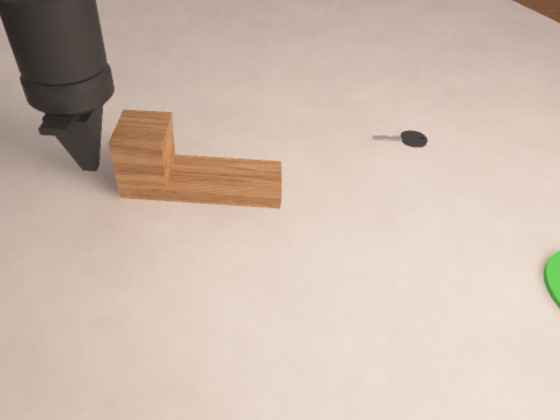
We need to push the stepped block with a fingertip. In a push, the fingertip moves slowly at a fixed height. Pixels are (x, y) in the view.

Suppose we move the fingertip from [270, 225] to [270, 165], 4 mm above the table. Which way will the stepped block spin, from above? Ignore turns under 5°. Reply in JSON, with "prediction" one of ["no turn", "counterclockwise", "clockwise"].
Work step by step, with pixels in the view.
In the view, it goes mostly up.
The center of mass is at [175, 164]. Projected to the push's height, it's at [176, 179].
The push's line passes right of the center of mass.
Pushing up, right of the center of mass, turns it counterclockwise.
Answer: {"prediction": "counterclockwise"}
